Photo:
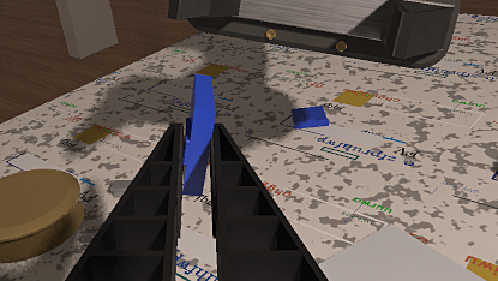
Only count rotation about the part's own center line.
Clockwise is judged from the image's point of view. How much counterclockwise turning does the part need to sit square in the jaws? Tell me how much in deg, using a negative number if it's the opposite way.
7.6
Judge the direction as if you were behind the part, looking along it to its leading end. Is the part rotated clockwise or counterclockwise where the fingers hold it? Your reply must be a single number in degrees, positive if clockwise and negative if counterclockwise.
7.6
